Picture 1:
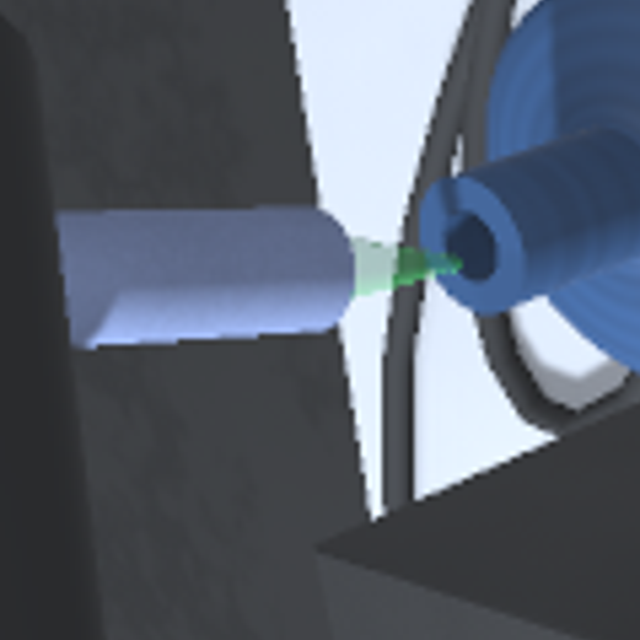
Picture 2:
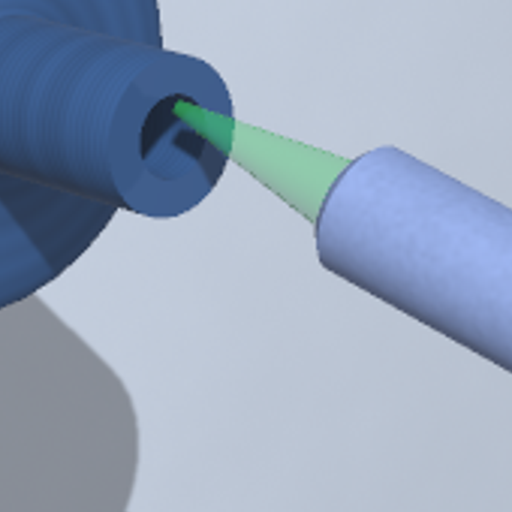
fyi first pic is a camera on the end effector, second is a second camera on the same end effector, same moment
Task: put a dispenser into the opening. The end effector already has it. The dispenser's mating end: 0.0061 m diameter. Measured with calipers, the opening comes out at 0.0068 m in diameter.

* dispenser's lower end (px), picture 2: (179, 108)

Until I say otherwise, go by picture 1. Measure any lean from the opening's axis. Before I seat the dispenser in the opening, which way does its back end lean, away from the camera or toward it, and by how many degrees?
Toward the camera, by 10 degrees.

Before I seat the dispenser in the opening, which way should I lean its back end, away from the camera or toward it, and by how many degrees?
Away from the camera, by 10 degrees.
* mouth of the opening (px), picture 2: (173, 137)
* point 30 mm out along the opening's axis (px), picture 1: (197, 345)
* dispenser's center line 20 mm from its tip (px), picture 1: (291, 269)
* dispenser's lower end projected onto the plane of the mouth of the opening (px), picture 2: (176, 107)
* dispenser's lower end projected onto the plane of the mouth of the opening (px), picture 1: (460, 261)
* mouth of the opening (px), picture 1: (469, 245)

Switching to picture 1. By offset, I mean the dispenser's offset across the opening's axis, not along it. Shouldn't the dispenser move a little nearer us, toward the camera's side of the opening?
Yes

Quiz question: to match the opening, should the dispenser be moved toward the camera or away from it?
Toward it
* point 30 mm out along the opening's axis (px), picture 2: (486, 222)
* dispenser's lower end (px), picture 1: (457, 262)

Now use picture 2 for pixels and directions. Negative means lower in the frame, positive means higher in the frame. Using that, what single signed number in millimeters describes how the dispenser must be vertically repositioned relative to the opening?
-2.3 mm

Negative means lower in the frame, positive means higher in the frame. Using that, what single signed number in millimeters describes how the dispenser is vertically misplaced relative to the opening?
+2.3 mm
